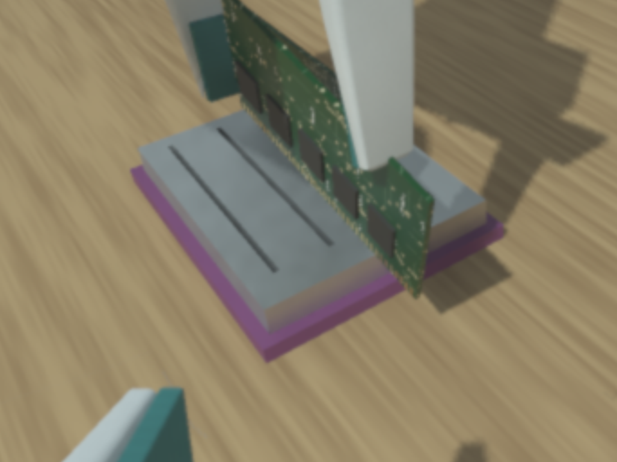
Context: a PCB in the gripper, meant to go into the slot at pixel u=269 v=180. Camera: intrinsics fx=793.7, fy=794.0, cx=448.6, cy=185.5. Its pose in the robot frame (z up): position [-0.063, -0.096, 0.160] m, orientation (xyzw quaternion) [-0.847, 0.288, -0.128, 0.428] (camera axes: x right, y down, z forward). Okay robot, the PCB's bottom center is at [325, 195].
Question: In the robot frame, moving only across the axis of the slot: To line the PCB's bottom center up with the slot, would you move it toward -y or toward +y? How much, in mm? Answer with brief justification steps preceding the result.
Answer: Move to the right ≈ -14.8 mm, along [0.93, -0.37, 0.00]
Move further from the camera ≈ 34.6 mm, along [0.37, 0.93, 0.00]
y: -14.8 × -0.37 + 34.6 × 0.93 = 37.7 mm
=> 37.7 mm +y

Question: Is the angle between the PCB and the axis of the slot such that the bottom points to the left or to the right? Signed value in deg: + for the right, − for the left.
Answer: -2

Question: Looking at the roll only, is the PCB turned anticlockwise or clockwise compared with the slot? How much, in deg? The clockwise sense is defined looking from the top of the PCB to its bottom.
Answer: 5° anticlockwise

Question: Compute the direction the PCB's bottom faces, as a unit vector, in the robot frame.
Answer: [0.10, 0.34, -0.93]

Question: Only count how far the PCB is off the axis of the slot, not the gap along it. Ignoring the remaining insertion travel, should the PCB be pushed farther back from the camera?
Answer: Yes.

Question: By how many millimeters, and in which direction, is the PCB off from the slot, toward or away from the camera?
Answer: 34.6 mm toward the camera

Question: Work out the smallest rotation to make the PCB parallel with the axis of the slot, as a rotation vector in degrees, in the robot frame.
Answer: [-20, 6, 0]

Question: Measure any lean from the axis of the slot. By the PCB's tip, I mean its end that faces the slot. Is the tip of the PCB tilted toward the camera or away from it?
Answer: away

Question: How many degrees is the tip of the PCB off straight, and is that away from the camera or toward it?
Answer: 21°, away from the camera

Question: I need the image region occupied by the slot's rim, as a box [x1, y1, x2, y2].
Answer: [217, 128, 332, 244]

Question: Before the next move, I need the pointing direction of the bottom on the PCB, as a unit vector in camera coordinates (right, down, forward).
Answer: [-0.10, 0.55, 0.83]

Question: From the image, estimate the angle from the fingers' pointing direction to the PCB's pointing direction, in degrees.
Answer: 32

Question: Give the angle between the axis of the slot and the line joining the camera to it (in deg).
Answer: 55

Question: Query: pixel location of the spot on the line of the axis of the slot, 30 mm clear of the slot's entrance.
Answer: [252, 97]

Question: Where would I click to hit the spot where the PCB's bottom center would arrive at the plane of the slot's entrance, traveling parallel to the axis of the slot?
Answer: [332, 241]

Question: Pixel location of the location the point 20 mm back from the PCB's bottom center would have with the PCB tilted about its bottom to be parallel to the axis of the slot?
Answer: [315, 133]

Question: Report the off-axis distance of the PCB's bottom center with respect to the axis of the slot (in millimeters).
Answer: 37.6
